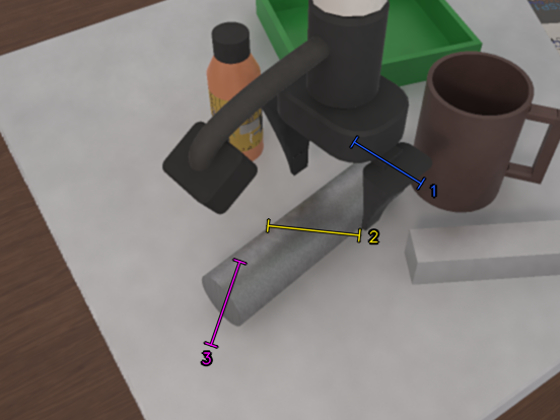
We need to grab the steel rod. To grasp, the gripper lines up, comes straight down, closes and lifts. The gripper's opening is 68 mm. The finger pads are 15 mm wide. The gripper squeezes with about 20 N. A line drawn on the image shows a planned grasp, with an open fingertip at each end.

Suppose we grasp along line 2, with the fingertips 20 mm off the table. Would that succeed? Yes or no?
No
